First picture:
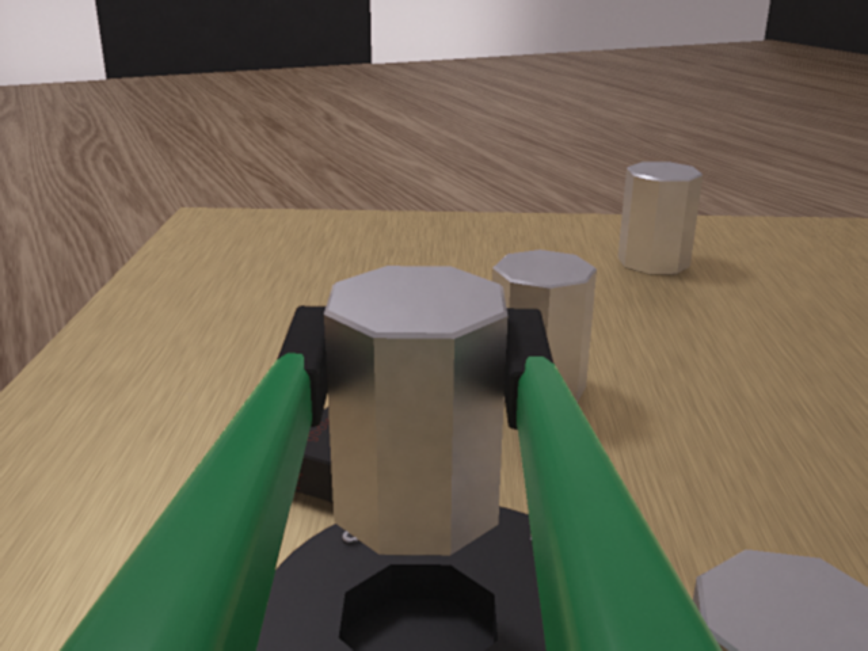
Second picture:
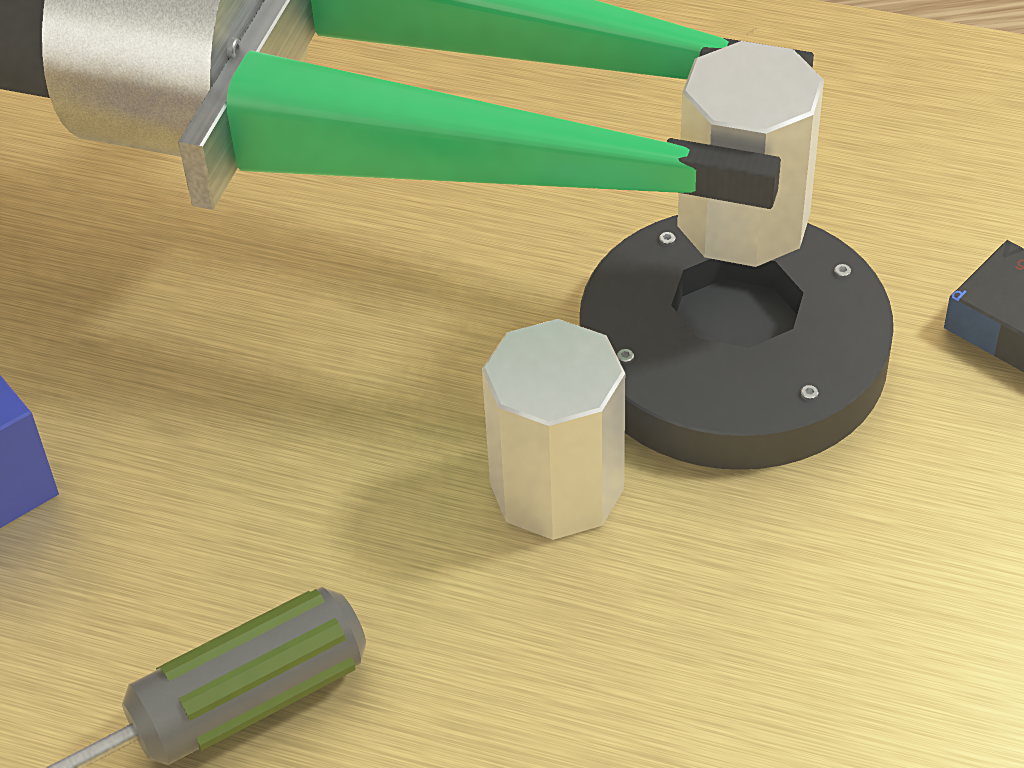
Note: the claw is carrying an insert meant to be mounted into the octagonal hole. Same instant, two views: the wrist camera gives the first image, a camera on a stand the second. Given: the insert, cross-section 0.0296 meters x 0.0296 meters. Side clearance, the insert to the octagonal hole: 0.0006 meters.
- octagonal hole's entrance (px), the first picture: (418, 615)
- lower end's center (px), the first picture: (417, 505)
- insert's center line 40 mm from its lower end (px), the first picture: (416, 310)
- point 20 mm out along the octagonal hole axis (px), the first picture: (419, 534)
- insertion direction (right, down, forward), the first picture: [-0.01, 0.91, 0.42]
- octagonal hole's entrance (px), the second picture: (737, 299)
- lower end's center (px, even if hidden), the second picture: (743, 221)
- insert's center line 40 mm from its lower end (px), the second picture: (752, 92)
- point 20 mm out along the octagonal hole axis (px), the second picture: (741, 241)
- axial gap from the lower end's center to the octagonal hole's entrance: 26.4 mm
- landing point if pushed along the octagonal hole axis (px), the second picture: (738, 298)
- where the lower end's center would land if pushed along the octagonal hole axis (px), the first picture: (417, 614)
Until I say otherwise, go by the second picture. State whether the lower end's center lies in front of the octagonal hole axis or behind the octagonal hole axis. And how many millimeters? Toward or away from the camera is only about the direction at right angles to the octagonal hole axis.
behind, 0.3 mm
